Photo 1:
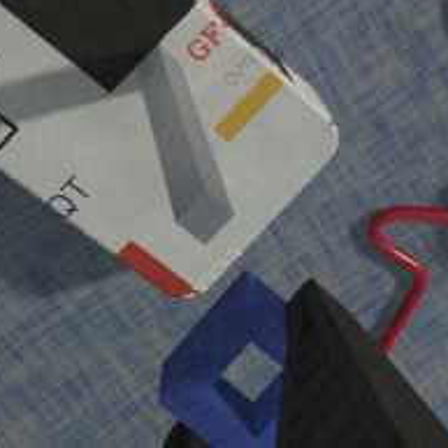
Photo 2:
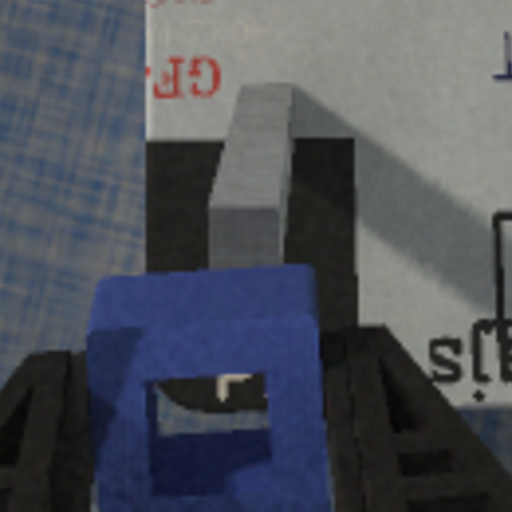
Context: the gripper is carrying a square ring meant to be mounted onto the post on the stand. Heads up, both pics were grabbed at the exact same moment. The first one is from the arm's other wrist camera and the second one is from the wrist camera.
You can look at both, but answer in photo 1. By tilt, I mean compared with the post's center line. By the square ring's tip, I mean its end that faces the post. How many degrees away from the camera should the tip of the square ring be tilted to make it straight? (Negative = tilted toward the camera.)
-10°

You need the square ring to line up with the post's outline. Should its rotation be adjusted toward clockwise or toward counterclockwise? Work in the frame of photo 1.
It should be adjusted toward clockwise.

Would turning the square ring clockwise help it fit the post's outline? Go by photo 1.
Yes.

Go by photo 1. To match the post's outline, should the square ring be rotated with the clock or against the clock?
with

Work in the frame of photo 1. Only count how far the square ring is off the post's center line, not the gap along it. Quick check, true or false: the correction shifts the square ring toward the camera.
False

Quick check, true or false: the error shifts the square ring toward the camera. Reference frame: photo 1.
True

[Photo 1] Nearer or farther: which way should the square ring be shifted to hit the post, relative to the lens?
Farther

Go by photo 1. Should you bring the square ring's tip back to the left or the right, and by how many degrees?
The left, 7°
